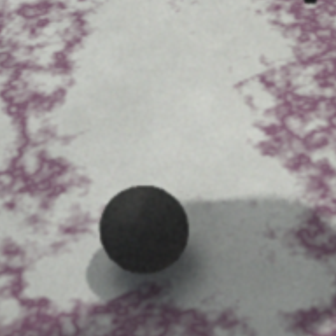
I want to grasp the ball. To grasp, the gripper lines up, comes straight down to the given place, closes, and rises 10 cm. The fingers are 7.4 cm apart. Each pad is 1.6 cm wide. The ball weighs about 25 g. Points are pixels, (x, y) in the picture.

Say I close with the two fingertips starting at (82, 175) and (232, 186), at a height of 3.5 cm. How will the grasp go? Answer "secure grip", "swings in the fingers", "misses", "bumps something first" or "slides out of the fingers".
slides out of the fingers
